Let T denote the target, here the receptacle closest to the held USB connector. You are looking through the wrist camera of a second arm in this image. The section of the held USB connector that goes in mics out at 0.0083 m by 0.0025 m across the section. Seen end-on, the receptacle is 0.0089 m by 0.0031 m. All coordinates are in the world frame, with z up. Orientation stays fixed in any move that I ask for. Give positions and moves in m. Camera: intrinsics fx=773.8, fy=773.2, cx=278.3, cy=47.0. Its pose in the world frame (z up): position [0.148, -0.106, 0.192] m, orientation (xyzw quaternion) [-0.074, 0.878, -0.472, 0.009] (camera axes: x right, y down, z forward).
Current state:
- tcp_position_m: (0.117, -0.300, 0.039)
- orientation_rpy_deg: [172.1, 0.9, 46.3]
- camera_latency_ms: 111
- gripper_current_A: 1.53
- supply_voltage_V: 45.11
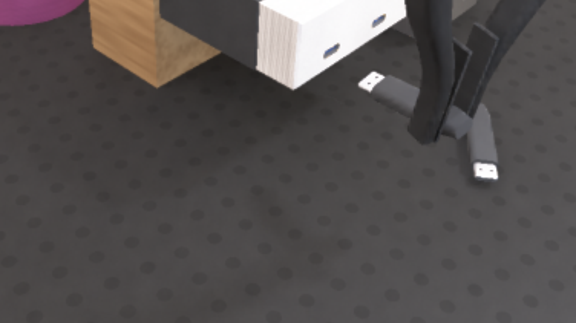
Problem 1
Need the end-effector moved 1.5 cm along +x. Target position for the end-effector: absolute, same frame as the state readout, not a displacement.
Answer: (0.132, -0.300, 0.039)
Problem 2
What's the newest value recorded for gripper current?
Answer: 1.53 A
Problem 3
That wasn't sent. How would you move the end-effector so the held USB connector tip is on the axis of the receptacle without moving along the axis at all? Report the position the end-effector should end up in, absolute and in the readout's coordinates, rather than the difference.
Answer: (0.116, -0.301, 0.042)
